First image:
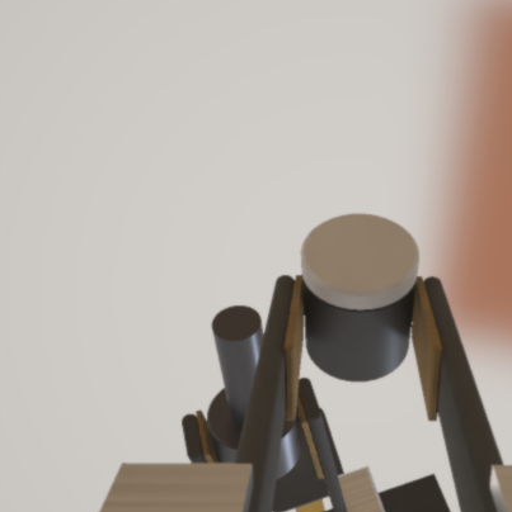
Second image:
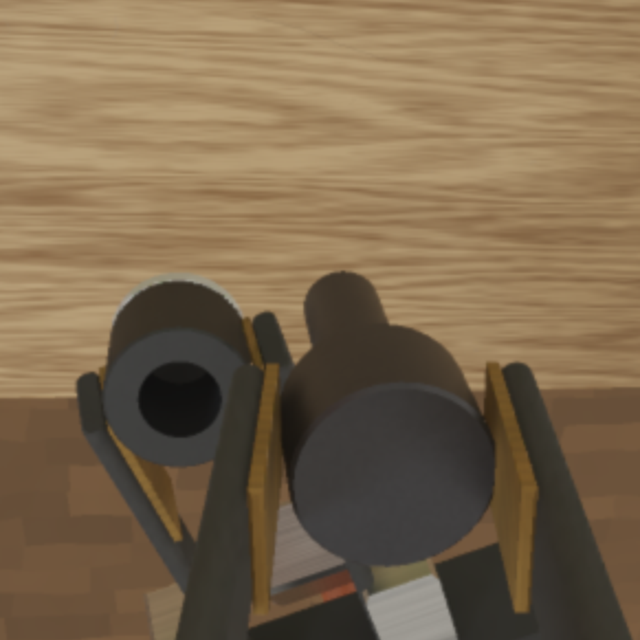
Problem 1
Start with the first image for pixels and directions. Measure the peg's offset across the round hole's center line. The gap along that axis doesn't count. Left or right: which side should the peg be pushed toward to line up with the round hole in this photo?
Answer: right
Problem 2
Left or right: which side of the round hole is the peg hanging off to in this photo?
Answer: left
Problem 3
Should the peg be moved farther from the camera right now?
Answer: No
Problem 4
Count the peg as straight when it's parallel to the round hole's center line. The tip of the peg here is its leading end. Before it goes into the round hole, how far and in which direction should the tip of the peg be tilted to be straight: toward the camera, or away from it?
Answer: 3° toward the camera
